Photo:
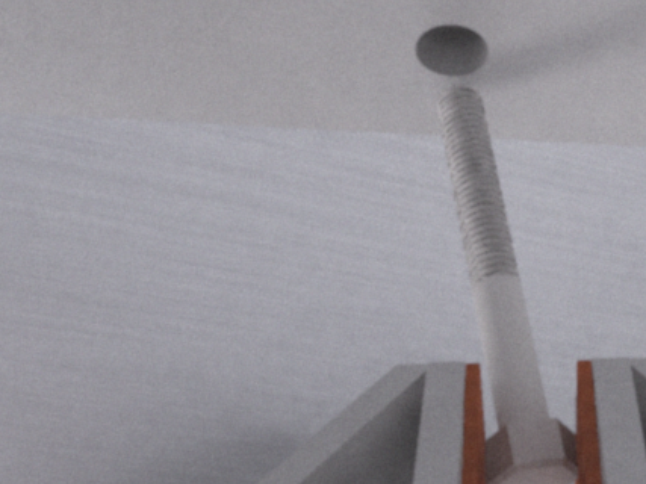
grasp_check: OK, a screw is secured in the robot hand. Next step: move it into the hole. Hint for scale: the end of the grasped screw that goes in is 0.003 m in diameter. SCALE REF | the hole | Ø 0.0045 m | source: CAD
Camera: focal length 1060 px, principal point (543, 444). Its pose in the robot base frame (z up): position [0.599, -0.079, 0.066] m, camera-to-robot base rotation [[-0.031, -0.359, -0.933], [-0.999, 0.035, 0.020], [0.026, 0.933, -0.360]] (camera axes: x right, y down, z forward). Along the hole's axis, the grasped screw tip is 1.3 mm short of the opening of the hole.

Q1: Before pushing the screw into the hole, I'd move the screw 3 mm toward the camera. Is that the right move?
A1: Not yet. Tilt the screw's rear end 9° left and 4° away from the camera, pivoting on its tip. Then make that move, and slide it straight in.

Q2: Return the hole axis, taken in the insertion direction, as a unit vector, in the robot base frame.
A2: [0.00, 0.00, -1.00]

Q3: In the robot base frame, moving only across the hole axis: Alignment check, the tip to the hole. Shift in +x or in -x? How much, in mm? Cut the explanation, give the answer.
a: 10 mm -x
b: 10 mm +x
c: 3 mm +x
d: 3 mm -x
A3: c

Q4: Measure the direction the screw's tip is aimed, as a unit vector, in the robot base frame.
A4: [-0.05, 0.16, -0.99]

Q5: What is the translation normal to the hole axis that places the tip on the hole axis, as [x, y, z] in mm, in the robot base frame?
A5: [3.0, 0.1, 0.0]
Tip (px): (458, 99)
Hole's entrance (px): (452, 51)
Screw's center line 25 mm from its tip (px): (529, 450)
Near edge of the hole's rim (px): (452, 24)
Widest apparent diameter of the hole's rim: 73 px
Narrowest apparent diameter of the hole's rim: 51 px
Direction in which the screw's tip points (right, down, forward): [-0.19, -0.90, 0.40]
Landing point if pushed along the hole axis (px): (458, 83)
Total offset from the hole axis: 3 mm
